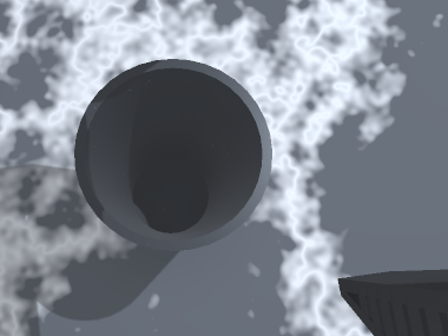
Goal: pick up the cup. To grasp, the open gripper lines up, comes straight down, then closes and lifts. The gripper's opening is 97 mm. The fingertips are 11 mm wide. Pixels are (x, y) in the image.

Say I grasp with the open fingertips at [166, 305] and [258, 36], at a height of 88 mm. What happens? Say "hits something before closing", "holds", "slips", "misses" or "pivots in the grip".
misses
